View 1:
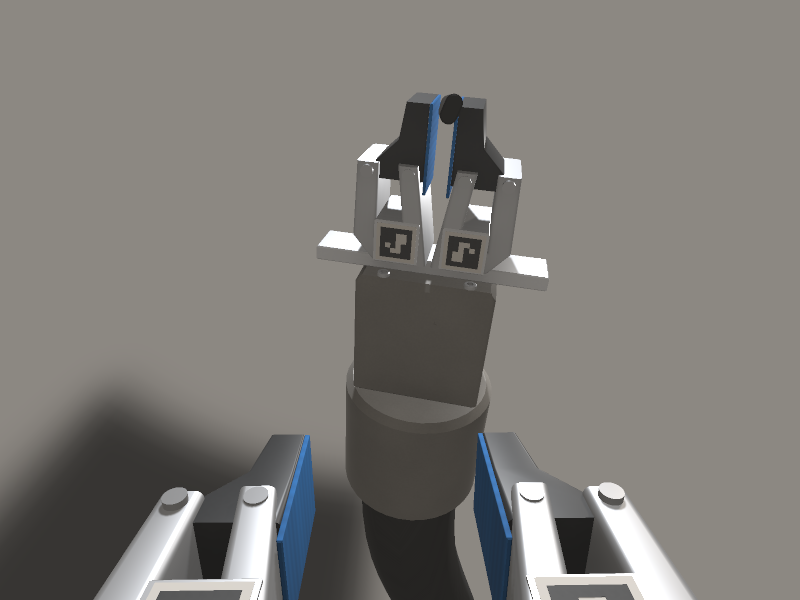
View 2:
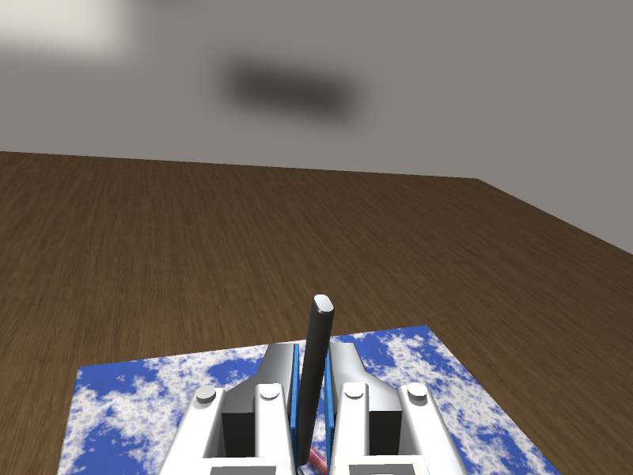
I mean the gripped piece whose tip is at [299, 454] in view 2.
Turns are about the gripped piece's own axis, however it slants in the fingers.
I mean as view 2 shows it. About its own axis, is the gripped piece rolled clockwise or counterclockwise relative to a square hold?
counterclockwise
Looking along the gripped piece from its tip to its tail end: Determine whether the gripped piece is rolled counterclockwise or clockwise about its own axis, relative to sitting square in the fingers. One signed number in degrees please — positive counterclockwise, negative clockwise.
-18
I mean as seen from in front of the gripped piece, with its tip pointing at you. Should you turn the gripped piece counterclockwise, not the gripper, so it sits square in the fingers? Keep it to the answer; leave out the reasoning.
yes
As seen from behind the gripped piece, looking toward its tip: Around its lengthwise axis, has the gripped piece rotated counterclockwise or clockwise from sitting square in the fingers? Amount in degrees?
18° counterclockwise
